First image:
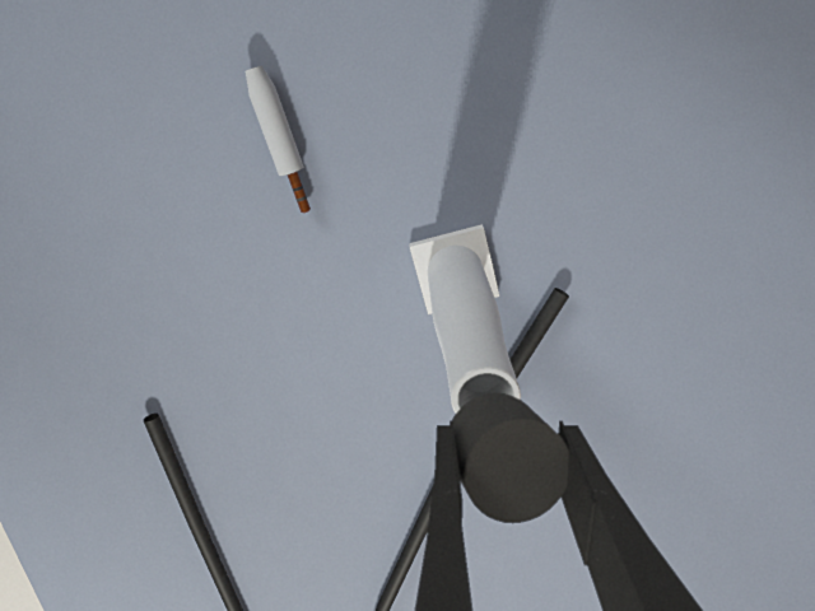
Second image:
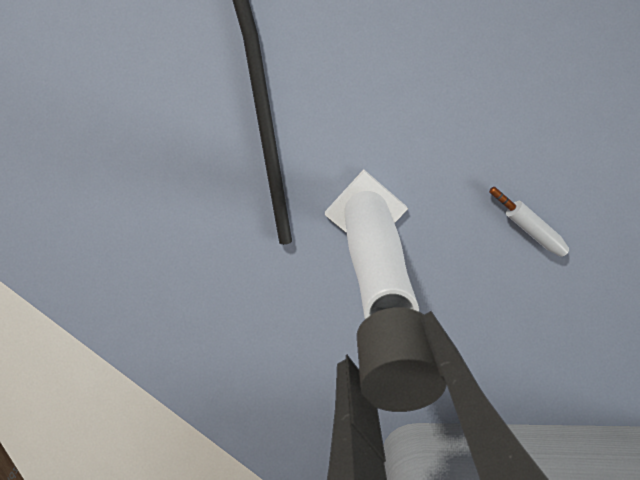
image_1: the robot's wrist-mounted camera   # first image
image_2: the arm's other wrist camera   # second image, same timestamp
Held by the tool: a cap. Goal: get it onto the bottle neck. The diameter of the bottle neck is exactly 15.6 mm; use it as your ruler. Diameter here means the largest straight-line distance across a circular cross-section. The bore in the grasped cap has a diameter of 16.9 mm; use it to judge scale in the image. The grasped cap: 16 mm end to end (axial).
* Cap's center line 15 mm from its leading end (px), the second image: (402, 381)
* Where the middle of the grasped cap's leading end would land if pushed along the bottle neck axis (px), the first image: (485, 405)
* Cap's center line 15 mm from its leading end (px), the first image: (515, 468)
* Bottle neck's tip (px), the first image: (486, 398)
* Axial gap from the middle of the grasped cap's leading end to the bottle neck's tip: 13.3 mm
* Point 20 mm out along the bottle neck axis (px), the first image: (498, 450)
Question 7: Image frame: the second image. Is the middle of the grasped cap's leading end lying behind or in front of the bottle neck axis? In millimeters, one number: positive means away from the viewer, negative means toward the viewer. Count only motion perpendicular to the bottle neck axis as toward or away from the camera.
-1.9
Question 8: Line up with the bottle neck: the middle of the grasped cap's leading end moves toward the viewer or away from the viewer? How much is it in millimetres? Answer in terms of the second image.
Away, 1.9 mm
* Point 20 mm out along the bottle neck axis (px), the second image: (402, 354)
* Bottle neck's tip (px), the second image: (391, 313)
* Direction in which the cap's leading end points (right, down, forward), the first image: [-0.15, -0.16, 0.98]
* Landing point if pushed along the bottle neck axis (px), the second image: (388, 308)
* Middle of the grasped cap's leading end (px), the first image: (492, 439)
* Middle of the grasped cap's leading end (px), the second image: (394, 334)
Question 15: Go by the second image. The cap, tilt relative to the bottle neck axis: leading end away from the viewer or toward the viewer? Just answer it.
Toward
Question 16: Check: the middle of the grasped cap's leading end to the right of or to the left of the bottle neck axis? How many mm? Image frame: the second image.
Left, 0.5 mm
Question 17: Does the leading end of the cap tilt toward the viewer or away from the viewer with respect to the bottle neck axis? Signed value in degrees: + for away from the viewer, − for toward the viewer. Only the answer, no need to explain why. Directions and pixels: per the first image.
10
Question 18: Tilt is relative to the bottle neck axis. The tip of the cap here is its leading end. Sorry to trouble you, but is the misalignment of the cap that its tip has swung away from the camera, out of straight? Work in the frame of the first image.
Yes
